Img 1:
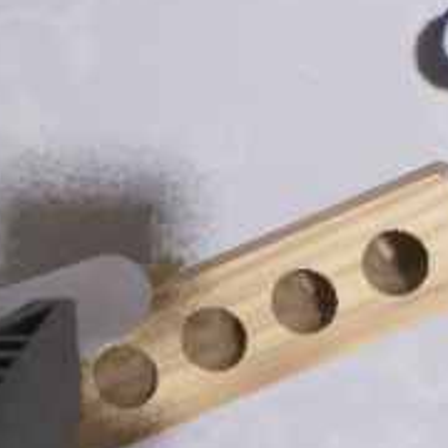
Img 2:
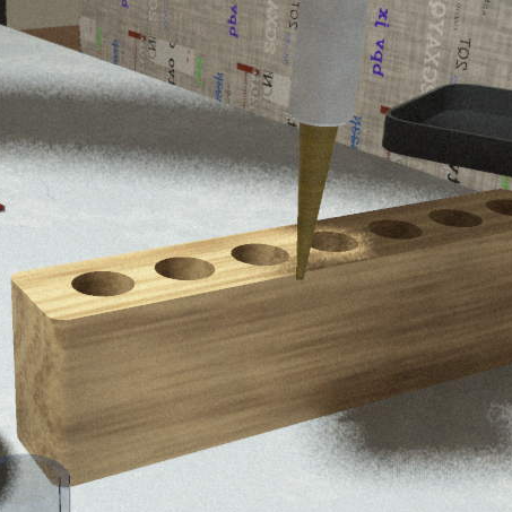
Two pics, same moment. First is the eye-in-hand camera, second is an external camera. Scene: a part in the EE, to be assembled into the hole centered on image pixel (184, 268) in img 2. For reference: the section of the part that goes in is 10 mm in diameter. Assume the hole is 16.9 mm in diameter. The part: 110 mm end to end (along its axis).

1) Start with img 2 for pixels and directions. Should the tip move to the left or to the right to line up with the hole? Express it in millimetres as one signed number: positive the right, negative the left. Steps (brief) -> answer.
Tip at (299, 278), hole at (184, 268)
Gap along the axis ≈ 0.8 mm
Pushed straight in, it lands at (299, 281)
Its miss has a component of 115.5 px to the right
Scale that way ≈ 3.65 px/mm
Offset = 115.5 / 3.65 = 31.6 mm
So: -31.6
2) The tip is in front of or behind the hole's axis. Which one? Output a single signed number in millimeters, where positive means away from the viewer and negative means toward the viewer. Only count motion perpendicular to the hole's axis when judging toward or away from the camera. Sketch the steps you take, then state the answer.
Img 2: tip at (299, 278), hole at (184, 268)
Img 1: tip at (181, 263), hole at (304, 301)
Let g be the gap along the axis, d the offset away from img 2's camera, and s the offset to the right in img 2
s ≈ 31.6 mm
In img 2 it looks -1.6 mm out along the axis: 0.92 g + 0.39 d - 0.02 s = -1.6
In img 1 it looks 9.6 mm out along the axis: 0.26 g + 0.87 d + 0.41 s = 9.6
Solving: g = 0.7 mm, d = -4.1 mm
So: -4.1
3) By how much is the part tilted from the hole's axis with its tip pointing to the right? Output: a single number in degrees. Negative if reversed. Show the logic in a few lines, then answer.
Tip at (299, 278)
50 mm back along its center line: (322, 97)
If it were straight, that would be at (316, 95)
The difference has a component of 5.3 px to the right
At about 4.03 px/mm, that's 5.3 / 4.03 = 1.3 mm
Its rear end leans asin(1.3 / 50) = 1° that way, so its tip points to the left
So: -1
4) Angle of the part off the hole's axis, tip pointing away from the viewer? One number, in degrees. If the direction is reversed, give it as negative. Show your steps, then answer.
If it were straight, the part would be seen about 67° from end-on
It's seen about 65° from end-on
Its rear end leans 67 - 65 = 2° toward the viewer, so its tip points away from the viewer
So: 2
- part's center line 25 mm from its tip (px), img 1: (146, 278)
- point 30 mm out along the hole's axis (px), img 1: (283, 331)
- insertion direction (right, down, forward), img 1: [0.02, -0.14, 0.99]
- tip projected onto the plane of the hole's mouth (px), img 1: (182, 262)
